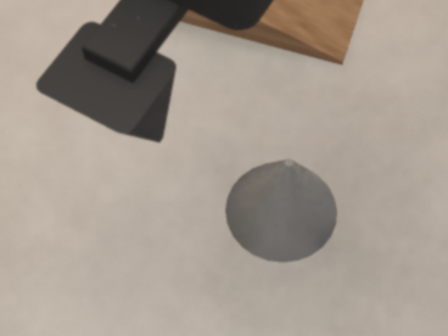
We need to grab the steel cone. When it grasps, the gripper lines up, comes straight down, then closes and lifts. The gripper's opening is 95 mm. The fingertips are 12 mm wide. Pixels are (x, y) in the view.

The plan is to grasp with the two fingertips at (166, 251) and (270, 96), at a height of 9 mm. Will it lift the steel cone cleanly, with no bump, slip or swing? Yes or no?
No
